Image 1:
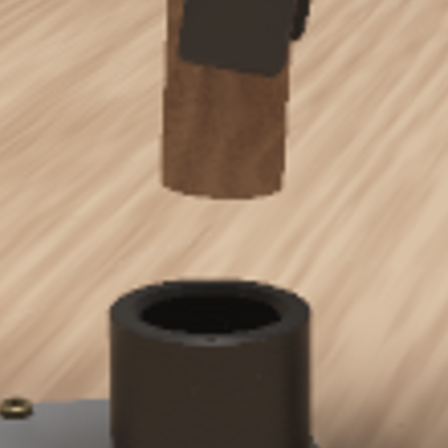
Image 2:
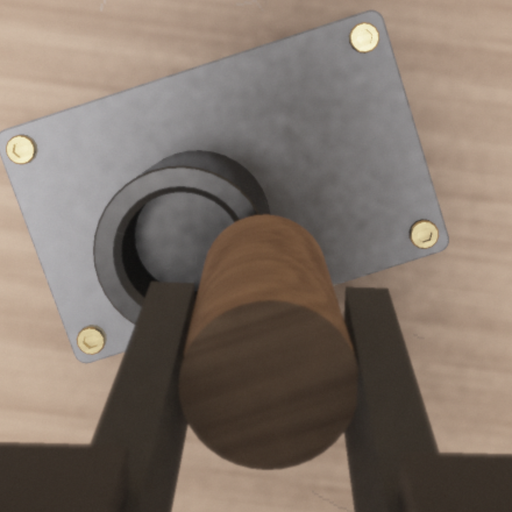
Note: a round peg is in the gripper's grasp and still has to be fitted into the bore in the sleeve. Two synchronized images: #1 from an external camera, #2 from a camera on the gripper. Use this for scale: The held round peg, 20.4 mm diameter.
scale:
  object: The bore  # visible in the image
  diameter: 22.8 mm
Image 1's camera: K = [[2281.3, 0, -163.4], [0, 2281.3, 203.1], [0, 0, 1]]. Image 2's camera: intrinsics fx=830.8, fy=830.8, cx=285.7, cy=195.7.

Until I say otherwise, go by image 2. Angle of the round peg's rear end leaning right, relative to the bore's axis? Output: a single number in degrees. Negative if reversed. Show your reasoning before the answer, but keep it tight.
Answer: Tip at (265, 274)
30 mm back along its center line: (267, 339)
If it were straight, that would be at (262, 328)
The difference has a component of 5.4 px right
At about 7.66 px/mm, that's 5.4 / 7.66 = 0.7 mm
Its rear end leans asin(0.7 / 30) = 1° that way, so its tip points left
Final answer: +1
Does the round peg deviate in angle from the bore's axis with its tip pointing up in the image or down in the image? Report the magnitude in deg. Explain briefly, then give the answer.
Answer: Tip at (265, 274)
30 mm back along its center line: (267, 339)
If it were straight, that would be at (262, 328)
The difference has a component of 11.5 px down in the image
At about 7.41 px/mm, that's 11.5 / 7.41 = 1.6 mm
Its rear end leans asin(1.6 / 30) = 3° that way, so its tip points up in the image
Final answer: up, 3 deg
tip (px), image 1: (221, 183)
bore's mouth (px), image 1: (209, 308)
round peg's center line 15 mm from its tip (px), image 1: (225, 96)
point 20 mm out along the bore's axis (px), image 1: (208, 190)
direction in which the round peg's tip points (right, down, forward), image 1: [0.00, 0.96, 0.26]
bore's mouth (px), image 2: (181, 254)
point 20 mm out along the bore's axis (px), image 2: (167, 279)
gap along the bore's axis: 16.8 mm
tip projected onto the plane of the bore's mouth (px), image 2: (266, 254)
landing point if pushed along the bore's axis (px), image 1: (221, 278)
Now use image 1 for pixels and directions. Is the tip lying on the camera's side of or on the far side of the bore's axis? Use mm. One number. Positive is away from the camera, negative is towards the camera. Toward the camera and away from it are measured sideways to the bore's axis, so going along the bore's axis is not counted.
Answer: +15.7
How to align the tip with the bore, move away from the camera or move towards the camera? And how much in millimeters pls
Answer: towards, 15.7 mm
